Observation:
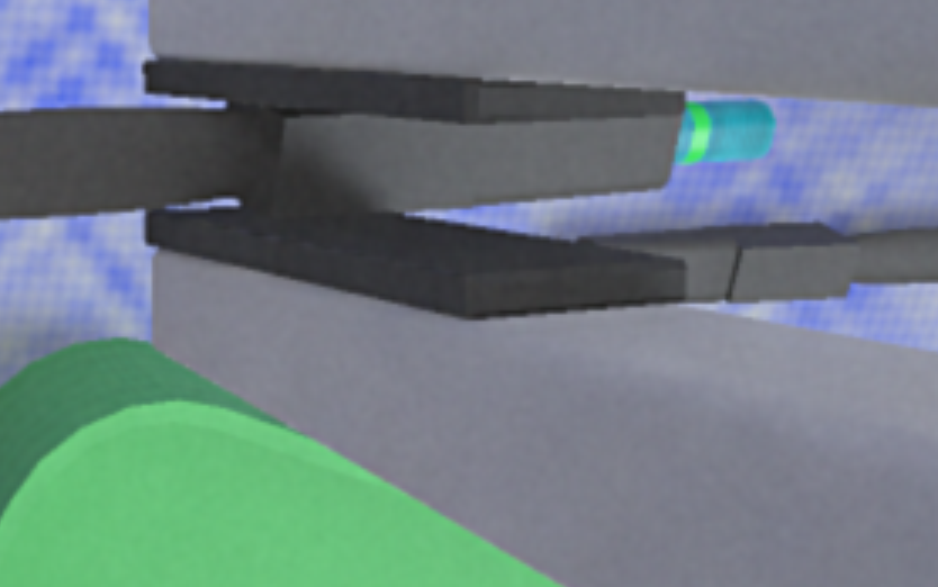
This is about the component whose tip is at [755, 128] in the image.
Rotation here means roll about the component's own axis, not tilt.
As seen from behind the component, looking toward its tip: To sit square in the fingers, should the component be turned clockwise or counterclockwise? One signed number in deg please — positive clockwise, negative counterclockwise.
-14
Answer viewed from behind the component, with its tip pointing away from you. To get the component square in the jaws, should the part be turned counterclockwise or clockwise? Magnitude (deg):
Counterclockwise, 14 degrees
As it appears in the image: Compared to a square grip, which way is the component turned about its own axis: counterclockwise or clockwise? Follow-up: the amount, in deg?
Clockwise, 14 degrees
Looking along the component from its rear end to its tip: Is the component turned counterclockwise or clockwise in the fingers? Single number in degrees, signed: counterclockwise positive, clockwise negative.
-14
